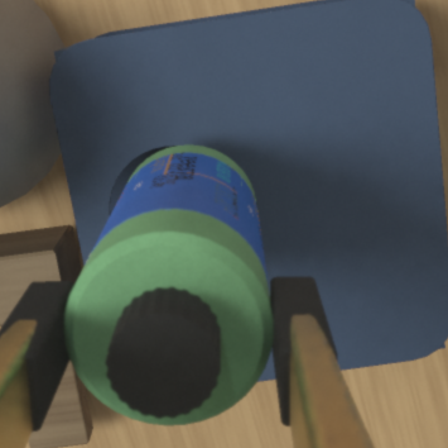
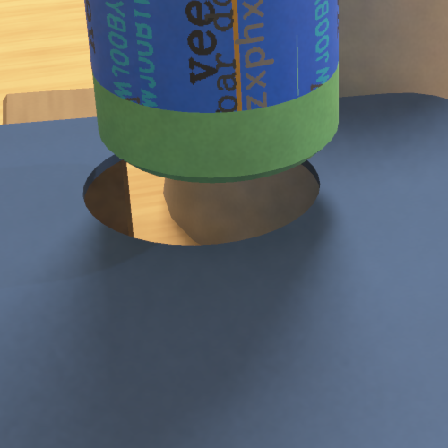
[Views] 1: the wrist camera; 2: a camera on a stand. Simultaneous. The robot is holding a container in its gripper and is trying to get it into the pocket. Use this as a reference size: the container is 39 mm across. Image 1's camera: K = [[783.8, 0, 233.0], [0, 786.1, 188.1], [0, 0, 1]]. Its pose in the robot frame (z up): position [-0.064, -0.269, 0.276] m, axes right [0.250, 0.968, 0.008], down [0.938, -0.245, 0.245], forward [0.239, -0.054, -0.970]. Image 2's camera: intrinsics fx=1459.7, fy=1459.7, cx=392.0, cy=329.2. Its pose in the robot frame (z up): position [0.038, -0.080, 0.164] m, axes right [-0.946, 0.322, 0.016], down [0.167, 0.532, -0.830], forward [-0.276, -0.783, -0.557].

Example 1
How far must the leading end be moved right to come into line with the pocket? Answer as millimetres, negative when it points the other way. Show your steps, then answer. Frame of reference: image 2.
Leading end at (220, 132), pocket at (202, 185)
Gap along the axis ≈ 12.4 mm
Pushed straight in, it lands at (223, 199)
Its miss has a component of 20.5 px right
Scale that way ≈ 5.9 px/mm
Offset = 20.5 / 5.9 = 3.5 mm
So: -3.5
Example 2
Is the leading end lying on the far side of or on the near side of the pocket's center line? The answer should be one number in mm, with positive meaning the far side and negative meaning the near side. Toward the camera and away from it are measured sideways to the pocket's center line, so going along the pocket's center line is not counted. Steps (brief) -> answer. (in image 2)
Image 2: leading end at (220, 132), pocket at (202, 185)
Image 1: leading end at (189, 209), pocket at (175, 210)
Let g be the gap along the axis, d the offset away from image 2's camera, and s the offset to the right in image 2
s ≈ 3.5 mm
In image 2 it looks 8.5 mm out along the axis: 0.88 g + 0.47 d = 8.5
In image 1 it looks 4.1 mm across the axis (right is positive): -0.96 d - 0.29 s = 4.1
Solving: g = 12.5 mm, d = -5.3 mm
So: -5.3
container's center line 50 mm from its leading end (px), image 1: (179, 269)
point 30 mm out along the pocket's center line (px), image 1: (167, 241)
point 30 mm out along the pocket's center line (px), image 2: (191, 19)
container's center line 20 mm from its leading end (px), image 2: (213, 17)
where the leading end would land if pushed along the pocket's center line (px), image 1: (191, 198)
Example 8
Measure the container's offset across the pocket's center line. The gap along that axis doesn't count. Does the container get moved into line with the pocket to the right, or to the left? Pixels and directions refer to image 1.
left
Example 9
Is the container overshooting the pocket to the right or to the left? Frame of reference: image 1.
right
